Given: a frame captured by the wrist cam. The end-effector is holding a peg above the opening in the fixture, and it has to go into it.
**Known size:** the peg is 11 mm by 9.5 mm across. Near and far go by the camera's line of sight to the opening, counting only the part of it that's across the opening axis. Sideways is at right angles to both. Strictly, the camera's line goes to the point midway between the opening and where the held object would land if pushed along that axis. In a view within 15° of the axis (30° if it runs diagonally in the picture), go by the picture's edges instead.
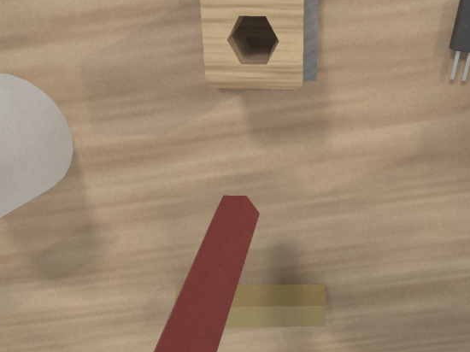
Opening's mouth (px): [253, 40]
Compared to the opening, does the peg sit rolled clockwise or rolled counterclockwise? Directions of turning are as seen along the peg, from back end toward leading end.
Counterclockwise
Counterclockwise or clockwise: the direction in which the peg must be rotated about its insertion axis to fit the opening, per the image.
clockwise
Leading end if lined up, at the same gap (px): [250, 45]
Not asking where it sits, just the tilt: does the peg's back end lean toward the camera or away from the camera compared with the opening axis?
Away
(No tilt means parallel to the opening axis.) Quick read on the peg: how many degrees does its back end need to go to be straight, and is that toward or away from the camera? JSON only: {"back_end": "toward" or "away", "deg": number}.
{"back_end": "toward", "deg": 8}
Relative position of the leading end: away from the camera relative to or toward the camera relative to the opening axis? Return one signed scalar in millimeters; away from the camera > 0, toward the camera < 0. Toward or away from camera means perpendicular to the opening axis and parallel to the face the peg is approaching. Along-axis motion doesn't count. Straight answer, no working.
37
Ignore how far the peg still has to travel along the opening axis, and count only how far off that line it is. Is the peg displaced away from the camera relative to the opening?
Yes
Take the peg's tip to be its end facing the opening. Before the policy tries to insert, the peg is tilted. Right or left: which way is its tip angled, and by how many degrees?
Right, 3 degrees
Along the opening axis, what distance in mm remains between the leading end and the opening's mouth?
Can't tell exactly when looking along the axis: roughly 3 to 18 mm. A side view would help.
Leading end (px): [237, 212]
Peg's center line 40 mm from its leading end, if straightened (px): [214, 301]
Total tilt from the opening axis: 8°
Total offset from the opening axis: 38 mm
